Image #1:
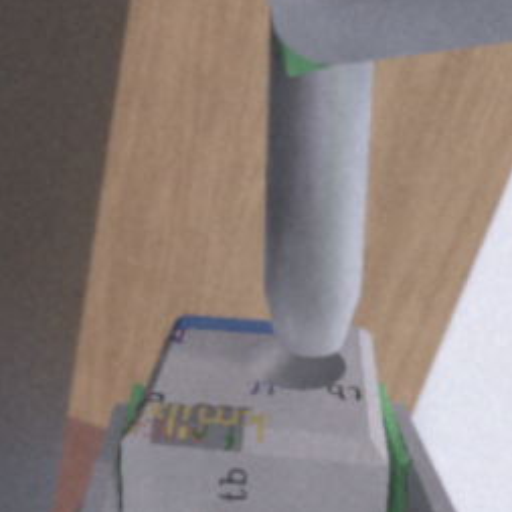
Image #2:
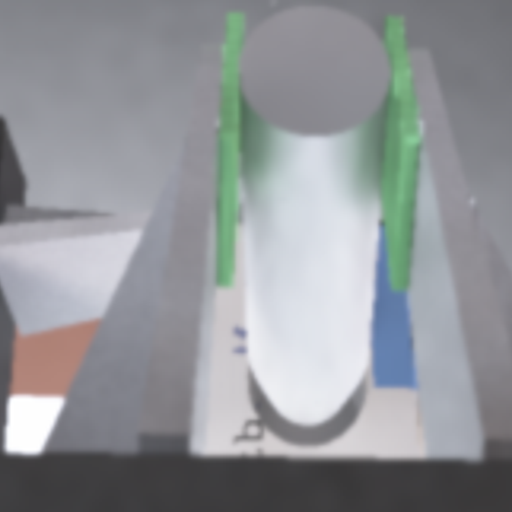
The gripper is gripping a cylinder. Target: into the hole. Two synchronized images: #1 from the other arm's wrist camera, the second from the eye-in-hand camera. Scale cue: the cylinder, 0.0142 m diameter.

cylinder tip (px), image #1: (309, 339)
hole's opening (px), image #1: (295, 362)
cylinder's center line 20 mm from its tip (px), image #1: (314, 211)
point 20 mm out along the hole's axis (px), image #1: (300, 236)
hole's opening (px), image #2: (307, 378)
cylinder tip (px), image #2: (307, 378)
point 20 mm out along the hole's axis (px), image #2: (309, 292)
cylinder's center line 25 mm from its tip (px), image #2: (309, 266)
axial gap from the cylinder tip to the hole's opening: 3.9 mm
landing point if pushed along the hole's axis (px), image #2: (307, 394)
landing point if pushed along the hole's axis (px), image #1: (308, 363)
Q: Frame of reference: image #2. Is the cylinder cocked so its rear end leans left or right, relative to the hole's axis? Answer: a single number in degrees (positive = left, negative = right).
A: 0
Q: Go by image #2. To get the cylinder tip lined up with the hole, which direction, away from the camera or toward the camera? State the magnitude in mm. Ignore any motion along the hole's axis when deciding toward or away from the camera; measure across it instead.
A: 1.8 mm away
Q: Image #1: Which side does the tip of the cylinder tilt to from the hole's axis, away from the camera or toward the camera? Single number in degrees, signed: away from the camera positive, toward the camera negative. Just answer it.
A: 0
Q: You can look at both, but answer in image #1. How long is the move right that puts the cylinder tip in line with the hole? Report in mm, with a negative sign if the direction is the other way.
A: -1.8
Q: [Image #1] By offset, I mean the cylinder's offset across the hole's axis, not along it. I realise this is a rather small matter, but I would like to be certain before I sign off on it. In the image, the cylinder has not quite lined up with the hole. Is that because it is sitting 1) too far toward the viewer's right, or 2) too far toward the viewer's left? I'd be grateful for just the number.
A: 1
